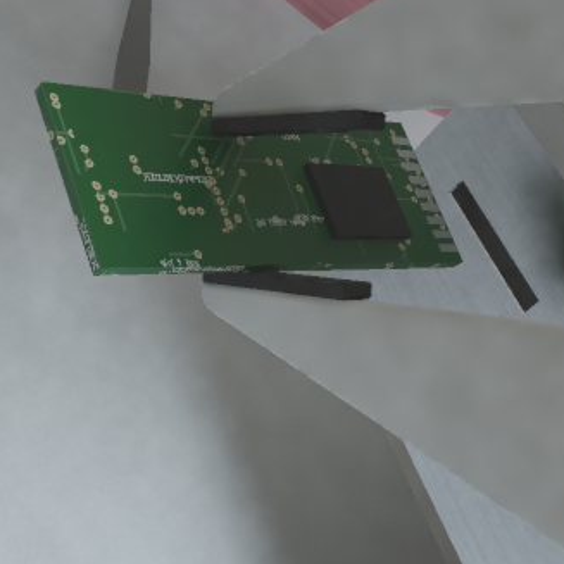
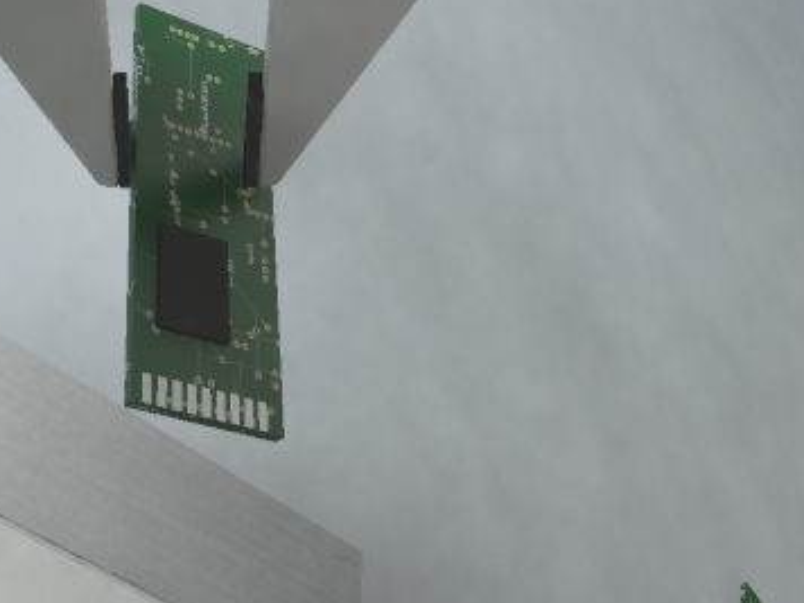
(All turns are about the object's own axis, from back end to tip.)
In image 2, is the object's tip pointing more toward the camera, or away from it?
toward

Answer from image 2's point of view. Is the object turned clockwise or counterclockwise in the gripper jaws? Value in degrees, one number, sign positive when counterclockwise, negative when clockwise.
-32
